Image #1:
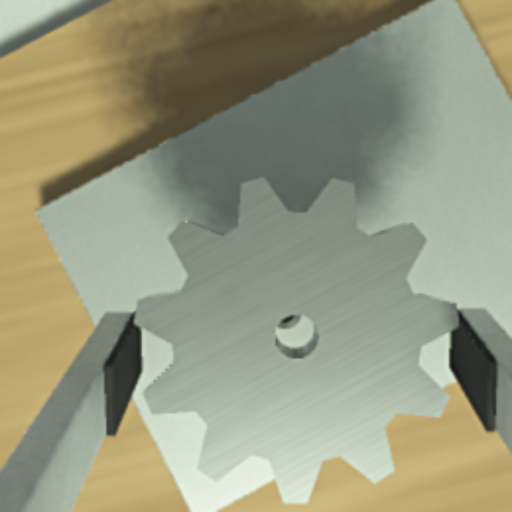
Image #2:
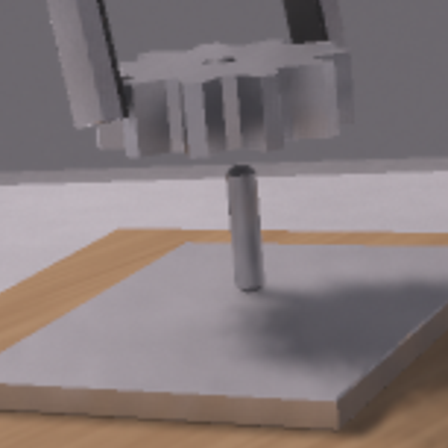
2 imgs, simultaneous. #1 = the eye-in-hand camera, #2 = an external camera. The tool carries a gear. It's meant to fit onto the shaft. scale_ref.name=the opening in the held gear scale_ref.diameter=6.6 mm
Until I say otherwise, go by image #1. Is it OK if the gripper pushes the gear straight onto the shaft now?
No. Move the gear 1 mm to the left and 2 mm toward the top of the picture. Then push it straight on.
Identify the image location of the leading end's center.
(294, 327)
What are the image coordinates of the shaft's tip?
(285, 312)
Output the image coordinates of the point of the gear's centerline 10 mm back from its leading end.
(296, 334)
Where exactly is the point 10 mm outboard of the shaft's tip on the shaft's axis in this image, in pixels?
(286, 318)
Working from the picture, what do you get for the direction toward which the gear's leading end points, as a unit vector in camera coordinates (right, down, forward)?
[0.00, 0.06, 1.00]
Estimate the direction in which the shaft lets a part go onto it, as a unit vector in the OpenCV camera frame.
[0.00, 0.06, 1.00]
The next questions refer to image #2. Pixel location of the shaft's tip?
(240, 166)
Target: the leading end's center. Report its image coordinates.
(225, 131)
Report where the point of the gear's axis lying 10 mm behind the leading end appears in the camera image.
(221, 79)
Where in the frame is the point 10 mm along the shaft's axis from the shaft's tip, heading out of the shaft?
(236, 114)
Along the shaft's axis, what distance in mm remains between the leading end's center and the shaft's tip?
7 mm
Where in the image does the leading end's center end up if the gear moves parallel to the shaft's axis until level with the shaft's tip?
(228, 167)
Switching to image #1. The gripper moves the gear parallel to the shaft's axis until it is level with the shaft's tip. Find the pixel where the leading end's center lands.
(293, 323)
